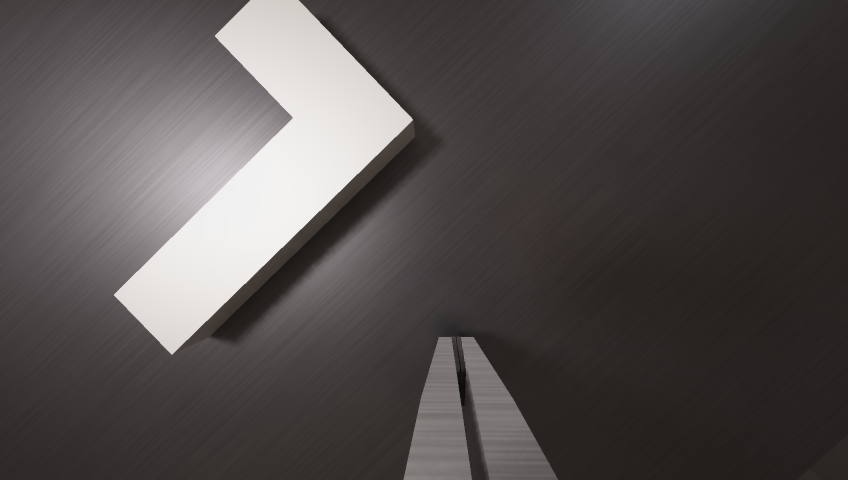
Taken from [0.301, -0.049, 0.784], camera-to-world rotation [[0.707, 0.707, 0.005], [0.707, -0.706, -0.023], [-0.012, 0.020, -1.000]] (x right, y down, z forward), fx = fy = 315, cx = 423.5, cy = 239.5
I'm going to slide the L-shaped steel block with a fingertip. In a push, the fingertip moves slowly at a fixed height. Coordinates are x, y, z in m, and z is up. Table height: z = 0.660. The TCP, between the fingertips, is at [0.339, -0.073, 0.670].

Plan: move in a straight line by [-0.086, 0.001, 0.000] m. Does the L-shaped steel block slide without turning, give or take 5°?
Yes.
